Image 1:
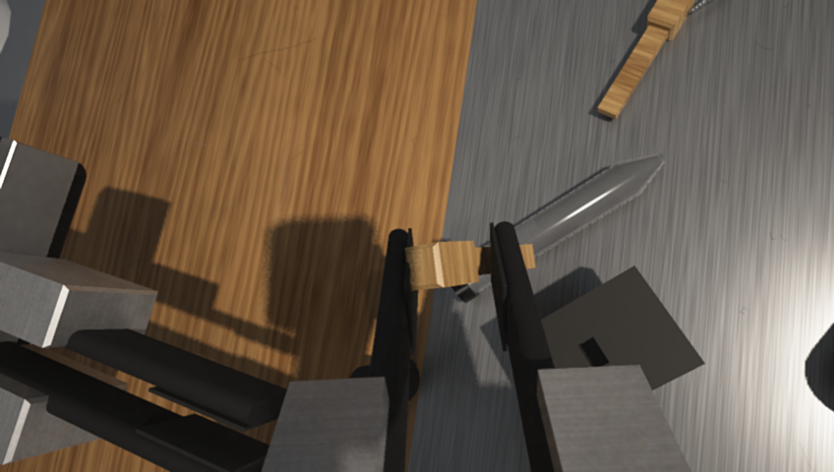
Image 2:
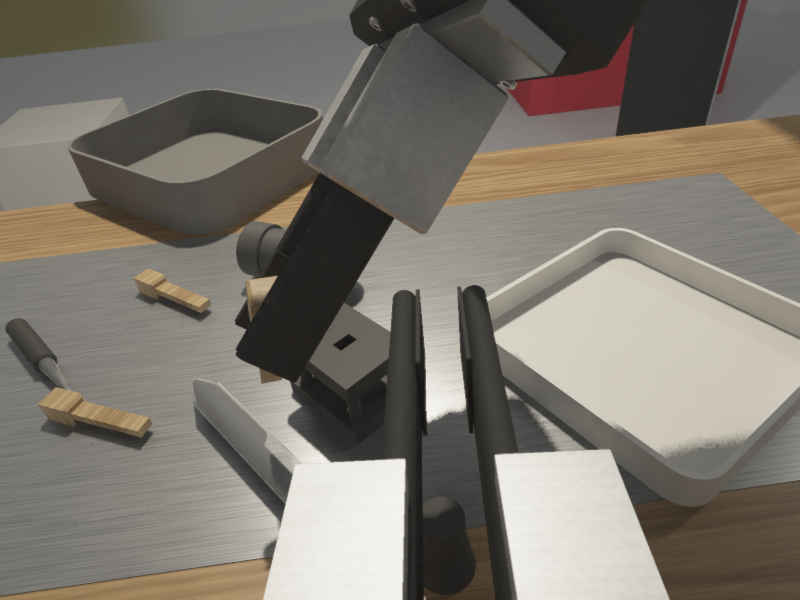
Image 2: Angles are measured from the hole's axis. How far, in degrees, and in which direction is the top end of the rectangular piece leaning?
9° to the right
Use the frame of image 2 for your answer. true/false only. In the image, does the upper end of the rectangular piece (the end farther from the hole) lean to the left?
false
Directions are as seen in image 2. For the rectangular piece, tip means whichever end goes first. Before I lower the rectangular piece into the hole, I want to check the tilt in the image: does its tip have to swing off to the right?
Yes
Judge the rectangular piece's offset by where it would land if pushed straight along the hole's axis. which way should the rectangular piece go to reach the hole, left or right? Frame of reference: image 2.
right
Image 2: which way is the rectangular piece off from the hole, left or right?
left
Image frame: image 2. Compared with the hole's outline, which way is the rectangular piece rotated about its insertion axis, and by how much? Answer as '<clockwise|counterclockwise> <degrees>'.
clockwise 27
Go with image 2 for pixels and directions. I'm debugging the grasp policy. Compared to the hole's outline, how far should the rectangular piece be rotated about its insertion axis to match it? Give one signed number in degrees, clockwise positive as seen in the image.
-27°
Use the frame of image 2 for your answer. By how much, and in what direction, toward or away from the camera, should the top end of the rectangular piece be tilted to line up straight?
18° away from the camera
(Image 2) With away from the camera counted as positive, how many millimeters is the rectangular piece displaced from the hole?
-16 mm
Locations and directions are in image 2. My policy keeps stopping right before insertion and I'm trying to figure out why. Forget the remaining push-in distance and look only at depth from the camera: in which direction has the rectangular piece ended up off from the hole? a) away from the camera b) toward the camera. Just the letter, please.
b
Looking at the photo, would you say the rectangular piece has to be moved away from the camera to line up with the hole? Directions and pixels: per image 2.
Yes
